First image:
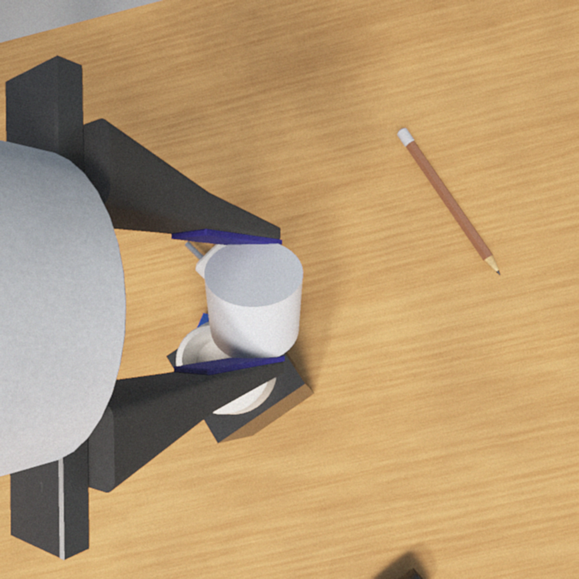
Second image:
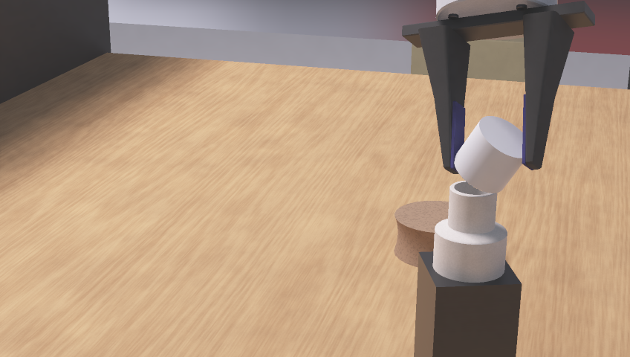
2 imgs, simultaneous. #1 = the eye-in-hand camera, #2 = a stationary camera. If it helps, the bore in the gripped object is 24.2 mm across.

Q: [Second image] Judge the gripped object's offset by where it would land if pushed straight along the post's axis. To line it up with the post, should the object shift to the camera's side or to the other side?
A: the other side
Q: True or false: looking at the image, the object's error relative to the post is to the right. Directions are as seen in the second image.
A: True
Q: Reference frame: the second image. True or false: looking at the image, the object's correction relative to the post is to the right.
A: False
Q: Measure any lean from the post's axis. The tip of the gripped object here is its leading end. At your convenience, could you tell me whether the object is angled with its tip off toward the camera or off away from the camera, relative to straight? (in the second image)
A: Away
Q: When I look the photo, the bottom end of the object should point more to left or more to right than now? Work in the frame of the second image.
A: right
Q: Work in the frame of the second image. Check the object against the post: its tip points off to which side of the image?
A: Left
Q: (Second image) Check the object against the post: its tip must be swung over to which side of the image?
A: Right
